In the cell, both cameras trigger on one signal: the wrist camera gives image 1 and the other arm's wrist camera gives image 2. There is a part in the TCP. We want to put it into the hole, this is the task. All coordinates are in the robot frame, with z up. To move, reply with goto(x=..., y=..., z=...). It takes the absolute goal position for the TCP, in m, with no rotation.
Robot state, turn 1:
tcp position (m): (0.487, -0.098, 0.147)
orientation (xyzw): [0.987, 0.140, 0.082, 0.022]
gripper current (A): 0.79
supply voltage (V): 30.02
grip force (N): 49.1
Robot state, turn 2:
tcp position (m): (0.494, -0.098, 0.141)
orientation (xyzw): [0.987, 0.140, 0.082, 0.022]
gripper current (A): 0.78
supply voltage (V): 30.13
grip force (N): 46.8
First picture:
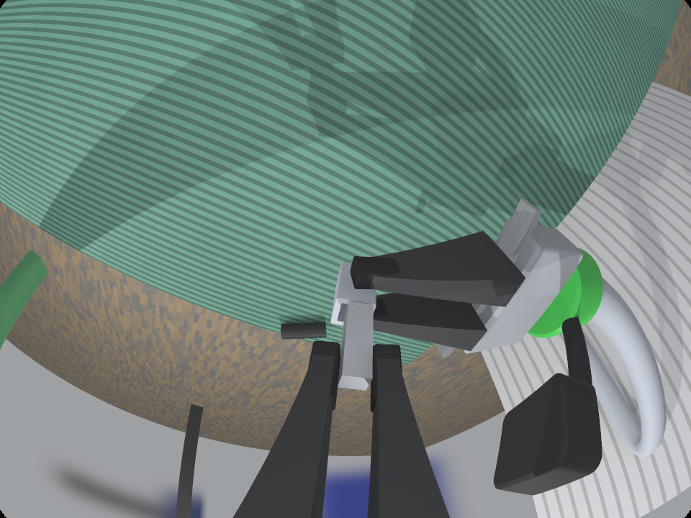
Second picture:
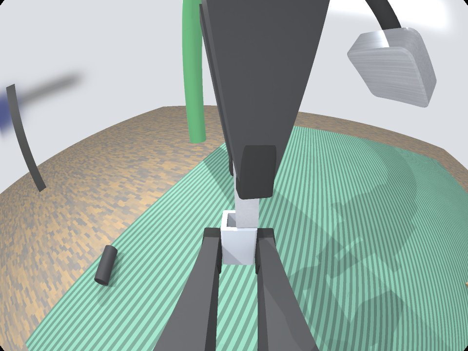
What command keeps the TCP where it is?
goto(x=0.494, y=-0.098, z=0.141)
